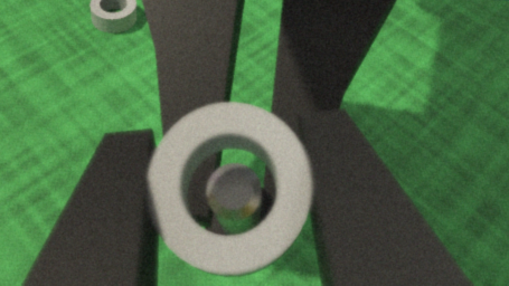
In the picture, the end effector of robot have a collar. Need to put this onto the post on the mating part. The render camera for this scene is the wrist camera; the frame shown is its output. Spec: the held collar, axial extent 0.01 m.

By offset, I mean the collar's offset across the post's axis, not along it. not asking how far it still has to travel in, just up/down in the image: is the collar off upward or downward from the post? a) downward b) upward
a

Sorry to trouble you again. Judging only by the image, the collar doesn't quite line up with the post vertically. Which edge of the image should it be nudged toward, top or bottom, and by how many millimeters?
Top, 1.8 mm

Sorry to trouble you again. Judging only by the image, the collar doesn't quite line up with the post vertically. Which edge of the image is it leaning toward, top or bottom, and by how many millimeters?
Bottom, 1.8 mm
